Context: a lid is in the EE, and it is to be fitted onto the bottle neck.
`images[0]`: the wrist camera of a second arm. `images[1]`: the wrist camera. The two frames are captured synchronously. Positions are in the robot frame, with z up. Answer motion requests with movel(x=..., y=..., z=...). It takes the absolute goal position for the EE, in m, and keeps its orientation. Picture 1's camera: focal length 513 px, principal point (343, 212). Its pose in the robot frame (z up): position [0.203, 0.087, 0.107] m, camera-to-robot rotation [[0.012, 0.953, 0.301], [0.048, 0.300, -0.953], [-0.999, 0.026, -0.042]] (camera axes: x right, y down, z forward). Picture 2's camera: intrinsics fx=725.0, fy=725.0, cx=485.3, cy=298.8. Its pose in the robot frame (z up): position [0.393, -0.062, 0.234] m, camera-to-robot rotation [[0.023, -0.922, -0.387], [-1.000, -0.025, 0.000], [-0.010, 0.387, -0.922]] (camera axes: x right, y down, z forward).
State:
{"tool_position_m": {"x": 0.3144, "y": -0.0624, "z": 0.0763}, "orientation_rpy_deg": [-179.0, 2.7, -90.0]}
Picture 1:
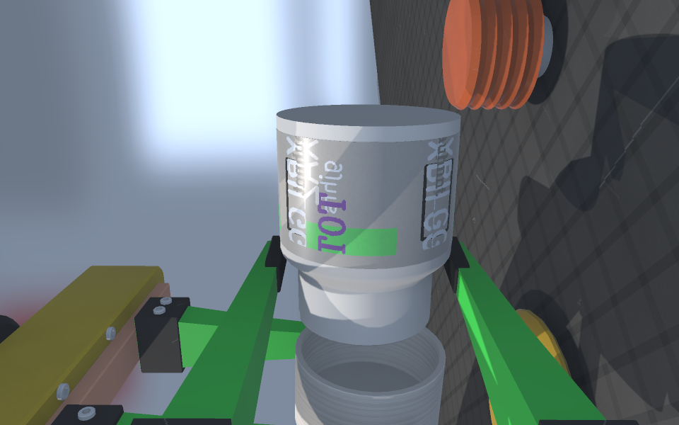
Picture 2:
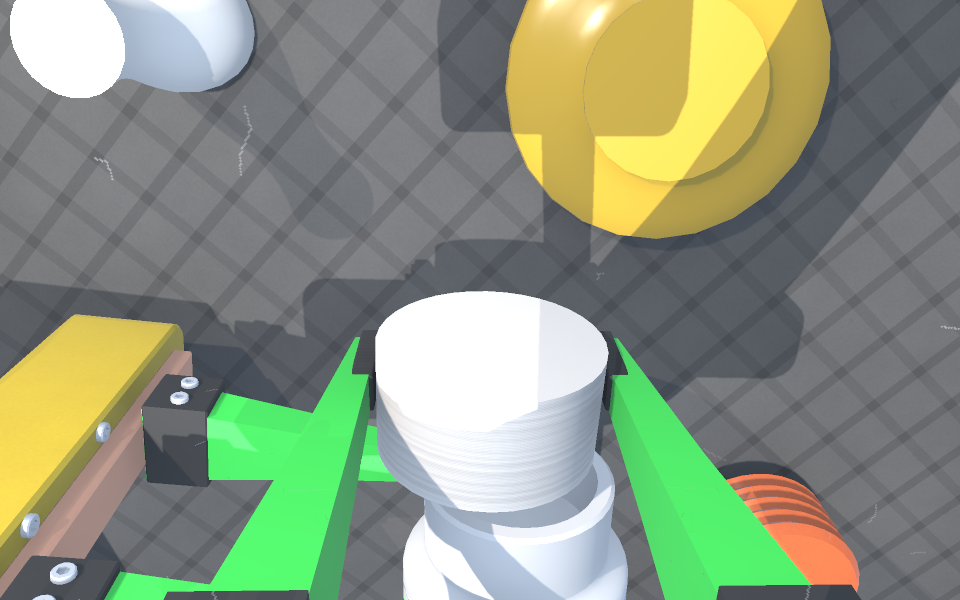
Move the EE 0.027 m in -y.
movel(x=0.3144, y=-0.0894, z=0.0763)
